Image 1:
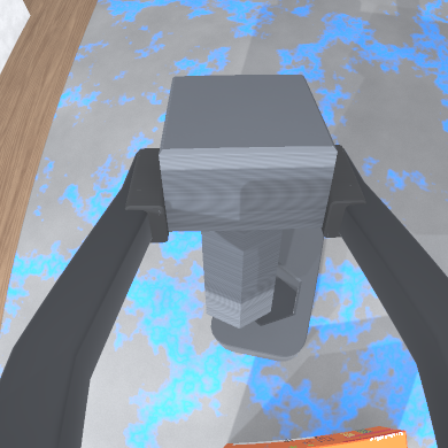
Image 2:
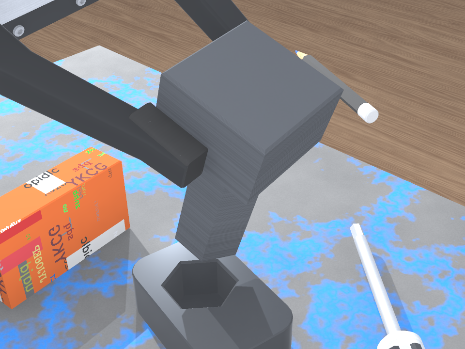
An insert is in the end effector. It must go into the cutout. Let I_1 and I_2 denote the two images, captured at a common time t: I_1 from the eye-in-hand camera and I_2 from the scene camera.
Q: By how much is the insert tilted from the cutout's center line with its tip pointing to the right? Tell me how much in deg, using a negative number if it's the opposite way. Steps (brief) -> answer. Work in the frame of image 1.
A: Tip at x=237, y=297
50 mm back along its center line: x=240, y=218
If it were straight, that would be at x=228, y=261
The difference has a component of 12.7 px to the right
At about 2.9 px/mm, that's 12.7 / 2.9 = 4.4 mm
Its top leans asin(4.4 / 50) = 5° that way, so its tip points to the left
=> -5

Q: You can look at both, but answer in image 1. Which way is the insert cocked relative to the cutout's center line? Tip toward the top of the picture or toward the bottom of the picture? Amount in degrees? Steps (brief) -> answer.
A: Tip at x=237, y=297
50 mm back along its center line: x=240, y=218
If it were straight, that would be at x=228, y=261
The difference has a component of 46.5 px toward the top of the picture
At about 2.67 px/mm, that's 46.5 / 2.67 = 17.4 mm
Its top leans asin(17.4 / 50) = 20° that way, so its tip points toward the bottom of the picture
=> Down, 20°

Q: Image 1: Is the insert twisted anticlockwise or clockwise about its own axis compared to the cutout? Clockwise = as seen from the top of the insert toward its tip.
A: Anticlockwise

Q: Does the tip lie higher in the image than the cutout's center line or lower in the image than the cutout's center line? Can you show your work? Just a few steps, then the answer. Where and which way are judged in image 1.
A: Tip at x=237, y=297, cutout at x=268, y=291
Gap along the axis ≈ 17.1 mm
Pushed straight in, it lands at x=240, y=306
Its miss has a component of 13.3 px toward the bottom of the picture
Scale that way ≈ 1.97 px/mm
Offset = 13.3 / 1.97 = 6.8 mm
=> Lower

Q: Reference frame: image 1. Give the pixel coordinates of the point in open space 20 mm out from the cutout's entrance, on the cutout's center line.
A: x=268, y=280

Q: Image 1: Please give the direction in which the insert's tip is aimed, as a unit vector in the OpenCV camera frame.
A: [0.01, 0.79, 0.62]

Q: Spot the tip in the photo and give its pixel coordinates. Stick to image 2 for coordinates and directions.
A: x=209, y=231

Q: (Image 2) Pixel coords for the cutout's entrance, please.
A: x=200, y=282

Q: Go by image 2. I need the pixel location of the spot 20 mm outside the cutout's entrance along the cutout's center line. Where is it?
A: x=198, y=248

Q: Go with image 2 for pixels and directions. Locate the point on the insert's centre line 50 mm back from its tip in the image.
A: x=230, y=163

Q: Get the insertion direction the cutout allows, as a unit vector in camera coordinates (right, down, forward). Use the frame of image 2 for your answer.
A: [0.01, 0.82, 0.57]

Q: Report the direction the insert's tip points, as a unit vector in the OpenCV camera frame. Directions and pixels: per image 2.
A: [-0.19, 0.60, 0.77]

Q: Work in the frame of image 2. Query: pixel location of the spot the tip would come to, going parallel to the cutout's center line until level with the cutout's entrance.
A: x=210, y=260
